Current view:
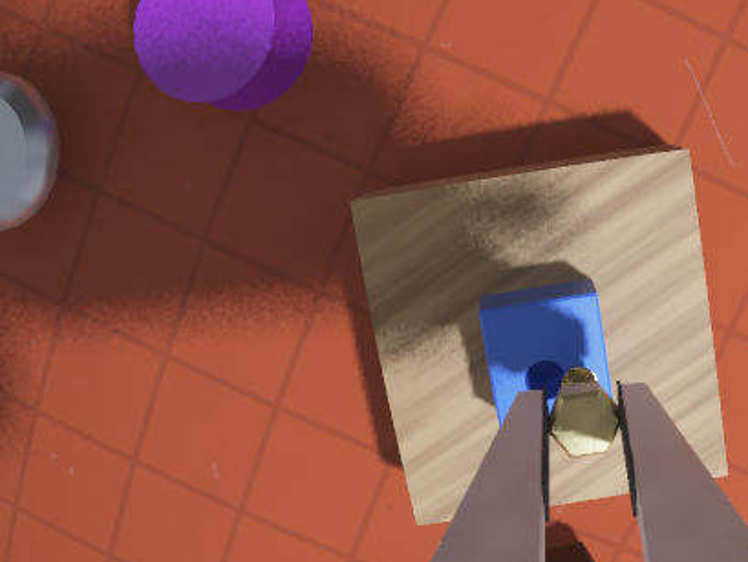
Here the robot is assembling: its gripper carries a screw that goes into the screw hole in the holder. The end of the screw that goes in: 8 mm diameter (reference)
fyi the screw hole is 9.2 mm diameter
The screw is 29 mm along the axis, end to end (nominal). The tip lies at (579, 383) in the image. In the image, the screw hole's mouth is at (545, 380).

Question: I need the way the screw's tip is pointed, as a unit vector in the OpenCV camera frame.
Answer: [-0.06, -0.17, 0.98]
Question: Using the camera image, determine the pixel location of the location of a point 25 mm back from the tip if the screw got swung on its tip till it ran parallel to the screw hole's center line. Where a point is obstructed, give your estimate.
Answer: (588, 421)
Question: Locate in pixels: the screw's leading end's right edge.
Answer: (597, 381)
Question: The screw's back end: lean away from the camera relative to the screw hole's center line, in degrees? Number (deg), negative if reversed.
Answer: -1
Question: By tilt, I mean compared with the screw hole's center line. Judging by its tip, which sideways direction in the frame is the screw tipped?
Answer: Right
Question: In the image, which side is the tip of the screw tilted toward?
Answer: Right
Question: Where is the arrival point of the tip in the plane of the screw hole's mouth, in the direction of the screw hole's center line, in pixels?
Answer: (578, 377)
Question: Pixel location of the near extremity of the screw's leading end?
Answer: (577, 366)
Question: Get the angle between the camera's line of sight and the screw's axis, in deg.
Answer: 16°
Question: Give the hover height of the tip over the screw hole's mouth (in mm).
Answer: 5 mm
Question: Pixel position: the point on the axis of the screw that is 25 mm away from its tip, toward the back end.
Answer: (584, 419)
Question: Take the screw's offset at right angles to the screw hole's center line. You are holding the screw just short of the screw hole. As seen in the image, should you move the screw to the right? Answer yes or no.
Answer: No
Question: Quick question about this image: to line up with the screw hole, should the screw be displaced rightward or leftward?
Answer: It should be displaced leftward.
